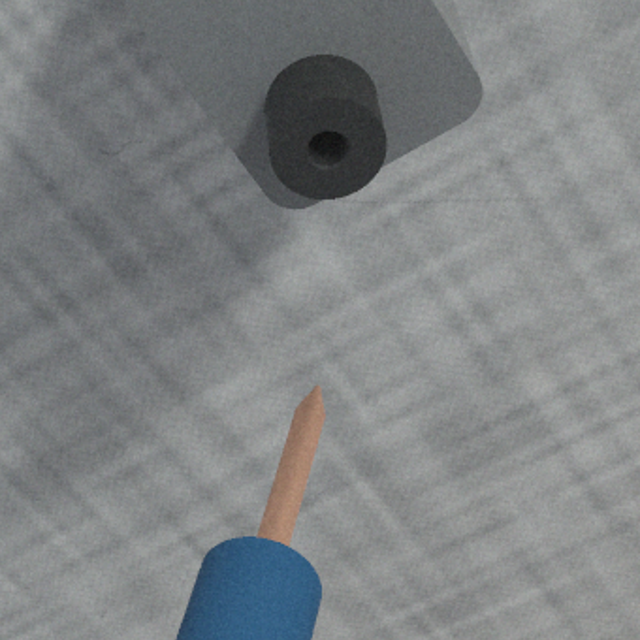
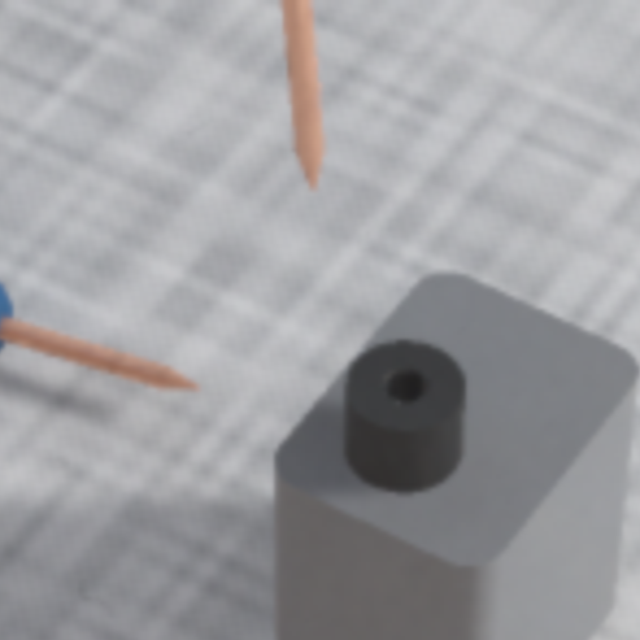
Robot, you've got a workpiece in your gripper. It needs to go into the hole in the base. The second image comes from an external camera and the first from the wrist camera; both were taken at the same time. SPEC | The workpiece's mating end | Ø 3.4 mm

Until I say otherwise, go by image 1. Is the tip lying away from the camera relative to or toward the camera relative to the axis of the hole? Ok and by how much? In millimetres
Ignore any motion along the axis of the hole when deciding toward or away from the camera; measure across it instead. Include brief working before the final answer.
Image 1: tip at [318, 386], hole at [328, 149]
Image 2: tip at [313, 190], hole at [405, 384]
Let g be the gap along the axis, d the offset away from image 1's camera, and s the offset to the right in image 1
s ≈ -5.0 mm
In image 1 it looks 25.8 mm out along the axis: 0.51 g + 0.86 d + 0.02 s = 25.8
In image 2 it looks 21.5 mm out along the axis: 0.68 g - 0.43 d - 0.6 s = 21.5
Solving: g = 33.6 mm, d = 10.2 mm
Answer: Away, 10.2 mm
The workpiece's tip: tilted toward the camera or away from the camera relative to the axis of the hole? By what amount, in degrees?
Away, 4°
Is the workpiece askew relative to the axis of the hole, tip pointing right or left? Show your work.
Tip at [318, 386]
30 mm back along its center line: [264, 568]
If it were straight, that would be at [341, 580]
The difference has a component of 74.2 px left
At about 10.32 px/mm, that's 74.2 / 10.32 = 7.2 mm
Its rear end leans asin(7.2 / 30) = 14° that way, so its tip points right
Answer: Right
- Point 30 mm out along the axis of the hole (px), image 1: [350, 288]
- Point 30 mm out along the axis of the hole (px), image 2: [411, 205]
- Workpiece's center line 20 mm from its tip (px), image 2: [299, 30]
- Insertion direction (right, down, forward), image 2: [-0.01, 0.54, 0.84]
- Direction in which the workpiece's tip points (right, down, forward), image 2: [0.07, 0.72, 0.69]
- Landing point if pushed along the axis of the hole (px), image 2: [312, 393]
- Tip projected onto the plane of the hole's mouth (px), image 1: [298, 223]
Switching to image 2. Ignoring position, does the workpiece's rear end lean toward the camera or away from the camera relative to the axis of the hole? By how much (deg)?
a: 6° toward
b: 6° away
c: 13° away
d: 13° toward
c
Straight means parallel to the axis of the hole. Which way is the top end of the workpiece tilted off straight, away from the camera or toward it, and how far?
Away from the camera, 13 degrees
